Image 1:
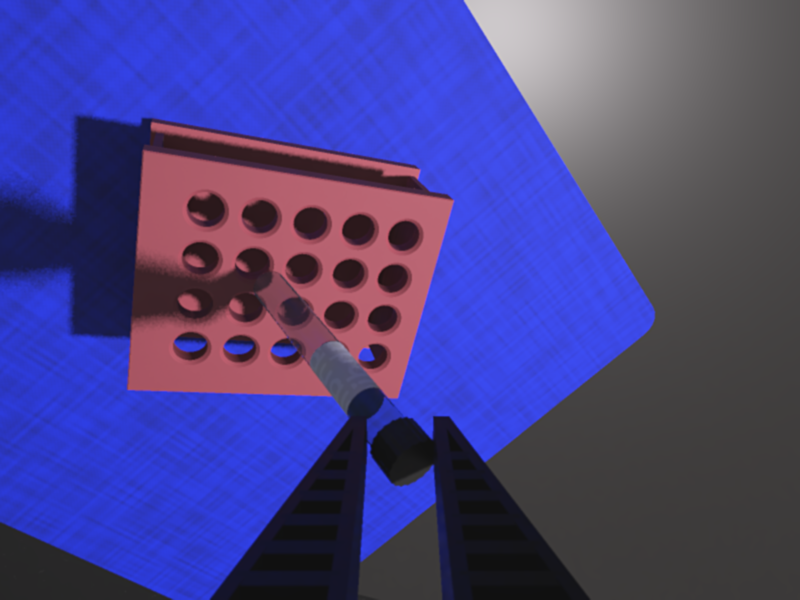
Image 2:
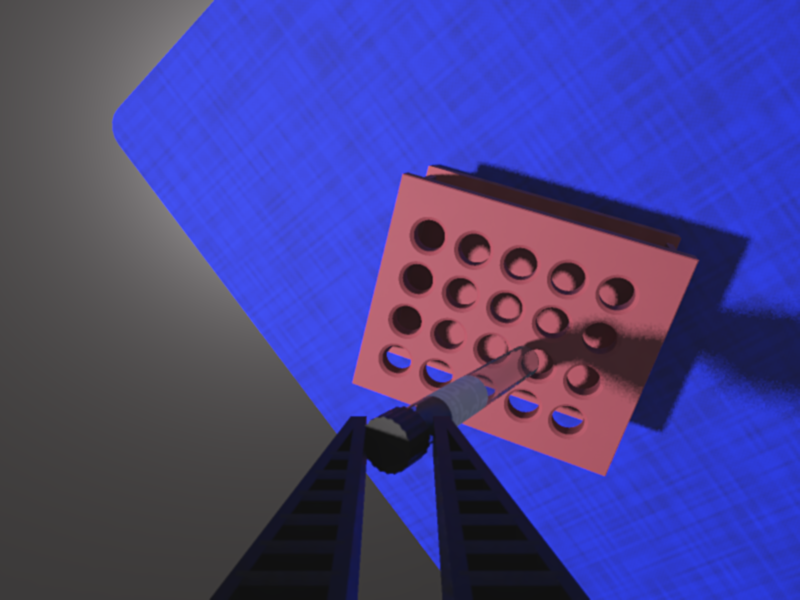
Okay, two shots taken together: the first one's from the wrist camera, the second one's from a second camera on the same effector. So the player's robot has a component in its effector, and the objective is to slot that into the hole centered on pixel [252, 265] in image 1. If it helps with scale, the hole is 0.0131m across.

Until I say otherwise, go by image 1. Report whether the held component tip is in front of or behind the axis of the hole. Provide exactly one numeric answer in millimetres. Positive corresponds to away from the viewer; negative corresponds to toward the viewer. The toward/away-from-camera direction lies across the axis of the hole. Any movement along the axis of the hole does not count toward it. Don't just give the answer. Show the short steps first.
Image 1: leading end at (268, 284), hole at (252, 265)
Image 2: leading end at (524, 360), hole at (537, 366)
Let g be the gap along the axis, d the offset away from image 1's camera, and s the offset to the right in image 1
s ≈ 4.2 mm
In image 1 it looks 8.1 mm out along the axis: 0.41 g + 0.91 d - 0.02 s = 8.1
In image 2 it looks -1.1 mm out along the axis: 0.38 g - 0.91 d + 0.16 s = -1.1
Solving: g = 8.1 mm, d = 5.3 mm
Final answer: 5.3
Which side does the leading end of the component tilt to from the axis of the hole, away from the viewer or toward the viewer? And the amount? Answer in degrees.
Toward, 7°
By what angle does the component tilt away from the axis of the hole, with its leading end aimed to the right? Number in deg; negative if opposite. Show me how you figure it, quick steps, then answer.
Leading end at (268, 284)
50 mm back along its center line: (329, 359)
If it were straight, that would be at (284, 356)
The difference has a component of 44.1 px to the right
At about 3.26 px/mm, that's 44.1 / 3.26 = 13.5 mm
Its back end leans asin(13.5 / 50) = 16° that way, so its leading end points to the left
Final answer: -16
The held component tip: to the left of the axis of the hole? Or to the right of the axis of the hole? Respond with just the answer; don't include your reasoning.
Right
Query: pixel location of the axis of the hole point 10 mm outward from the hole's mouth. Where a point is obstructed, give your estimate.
(255, 276)
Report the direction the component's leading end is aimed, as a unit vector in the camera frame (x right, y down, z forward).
[-0.53, -0.49, 0.69]
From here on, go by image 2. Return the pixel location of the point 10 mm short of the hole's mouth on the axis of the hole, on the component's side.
(535, 375)
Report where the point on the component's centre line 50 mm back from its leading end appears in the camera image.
(469, 394)
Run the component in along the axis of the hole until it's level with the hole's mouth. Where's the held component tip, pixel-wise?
(526, 353)
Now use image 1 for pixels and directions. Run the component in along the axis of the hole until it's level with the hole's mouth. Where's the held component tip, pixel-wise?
(266, 275)
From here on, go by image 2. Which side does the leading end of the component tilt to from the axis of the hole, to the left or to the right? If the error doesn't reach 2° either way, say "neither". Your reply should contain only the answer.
Right
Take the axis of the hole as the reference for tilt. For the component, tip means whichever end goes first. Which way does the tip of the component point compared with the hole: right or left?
Right
